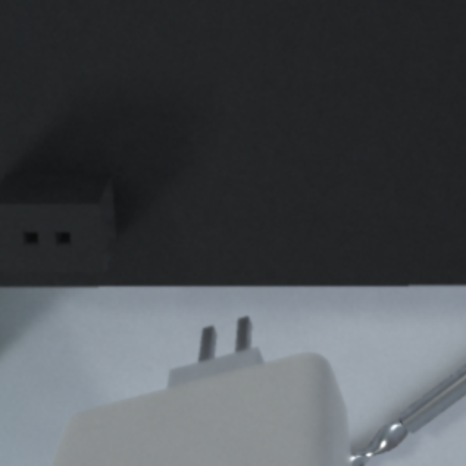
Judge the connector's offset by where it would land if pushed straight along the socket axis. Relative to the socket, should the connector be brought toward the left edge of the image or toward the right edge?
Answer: It should be brought toward the left edge.
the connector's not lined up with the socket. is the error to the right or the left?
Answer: to the right
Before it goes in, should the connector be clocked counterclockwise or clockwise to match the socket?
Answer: clockwise
